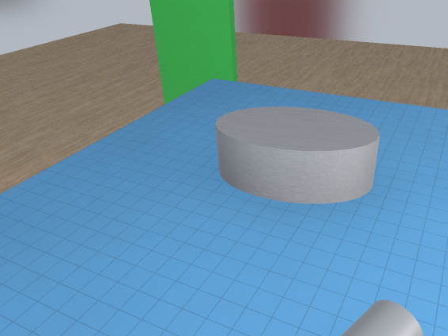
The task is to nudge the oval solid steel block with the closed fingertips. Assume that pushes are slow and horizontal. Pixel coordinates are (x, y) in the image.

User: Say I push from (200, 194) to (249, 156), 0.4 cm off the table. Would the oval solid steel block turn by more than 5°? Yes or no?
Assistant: Yes
